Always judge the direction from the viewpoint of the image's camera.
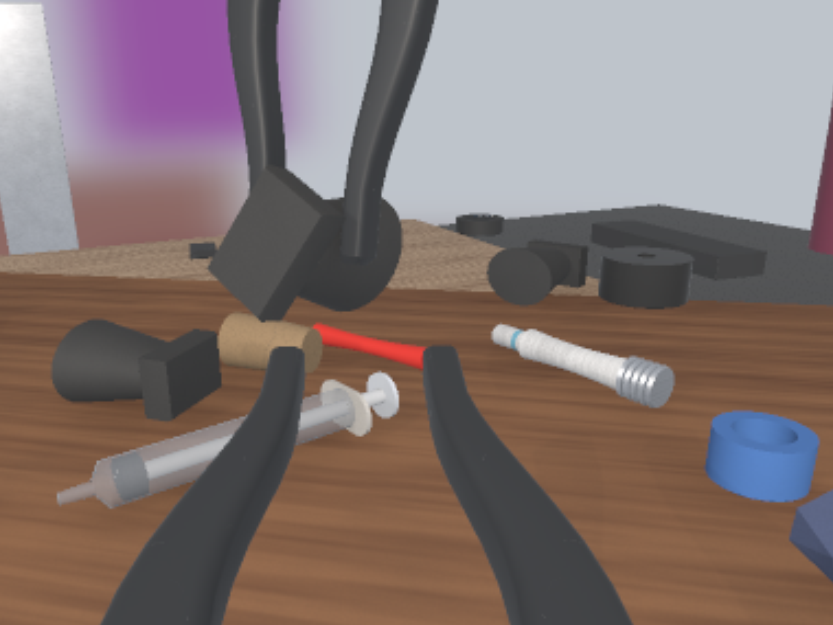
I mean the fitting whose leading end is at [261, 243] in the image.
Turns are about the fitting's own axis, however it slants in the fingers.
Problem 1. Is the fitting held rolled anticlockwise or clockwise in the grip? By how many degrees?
31 degrees clockwise
